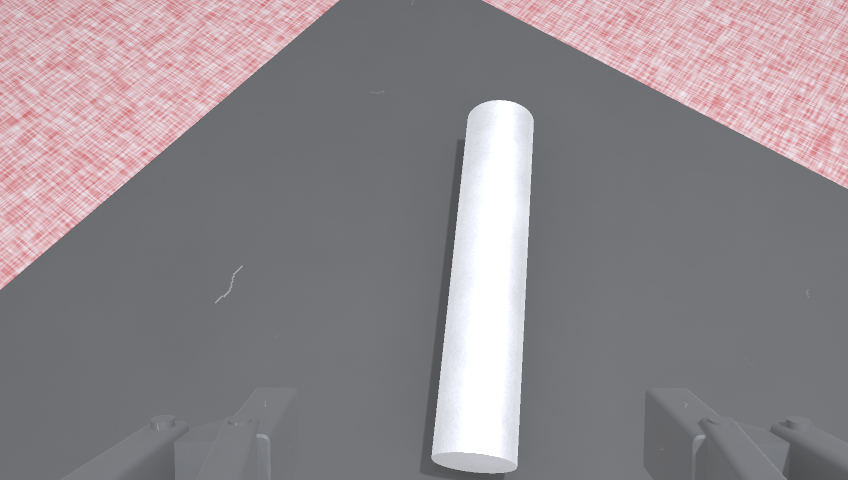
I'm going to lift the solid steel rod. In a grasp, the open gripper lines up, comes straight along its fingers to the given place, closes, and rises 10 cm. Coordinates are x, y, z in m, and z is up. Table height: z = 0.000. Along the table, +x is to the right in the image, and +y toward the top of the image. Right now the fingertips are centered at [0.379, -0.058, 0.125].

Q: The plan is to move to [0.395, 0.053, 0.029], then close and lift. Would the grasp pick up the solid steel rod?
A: No

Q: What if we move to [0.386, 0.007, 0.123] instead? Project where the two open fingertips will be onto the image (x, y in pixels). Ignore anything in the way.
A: [345, 199] and [630, 199]

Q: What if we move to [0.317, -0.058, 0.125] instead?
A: [33, 428] and [376, 429]

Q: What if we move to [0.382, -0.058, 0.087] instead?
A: [332, 464] and [618, 464]

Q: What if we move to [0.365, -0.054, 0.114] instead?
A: [252, 422] and [572, 422]
